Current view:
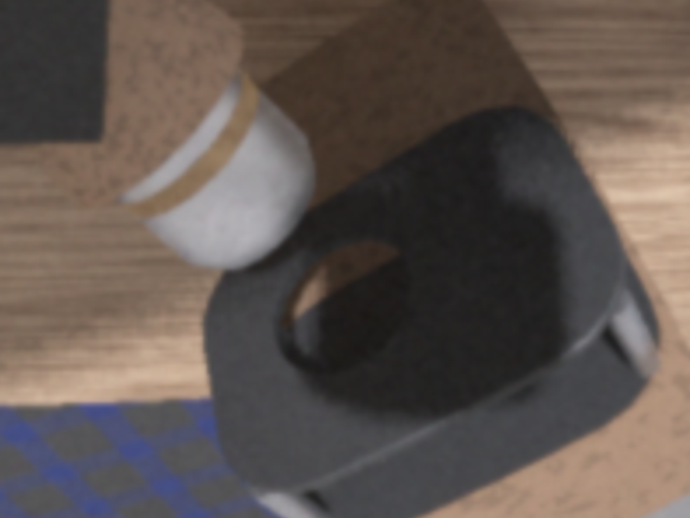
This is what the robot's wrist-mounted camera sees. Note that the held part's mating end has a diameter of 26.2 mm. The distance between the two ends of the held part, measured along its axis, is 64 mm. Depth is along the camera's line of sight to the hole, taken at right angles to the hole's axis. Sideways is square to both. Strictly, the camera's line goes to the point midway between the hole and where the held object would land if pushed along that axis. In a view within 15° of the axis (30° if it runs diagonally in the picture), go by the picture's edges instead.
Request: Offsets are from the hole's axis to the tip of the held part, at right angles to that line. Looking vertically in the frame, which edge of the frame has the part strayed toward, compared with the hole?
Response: The top edge
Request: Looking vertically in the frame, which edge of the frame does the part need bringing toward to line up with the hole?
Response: The bottom edge
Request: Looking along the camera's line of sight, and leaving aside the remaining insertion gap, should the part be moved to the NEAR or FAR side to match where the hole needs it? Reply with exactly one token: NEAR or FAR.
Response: NEAR
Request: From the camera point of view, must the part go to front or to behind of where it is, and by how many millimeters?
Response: To front, 3 mm
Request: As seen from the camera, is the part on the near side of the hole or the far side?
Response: far
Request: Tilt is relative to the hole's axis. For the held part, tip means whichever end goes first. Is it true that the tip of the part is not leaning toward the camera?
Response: No
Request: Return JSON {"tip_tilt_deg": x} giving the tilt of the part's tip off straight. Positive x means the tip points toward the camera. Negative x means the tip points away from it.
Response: {"tip_tilt_deg": 13}
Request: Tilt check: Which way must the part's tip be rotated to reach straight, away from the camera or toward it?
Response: The tip must be rotated 13° away from the camera.
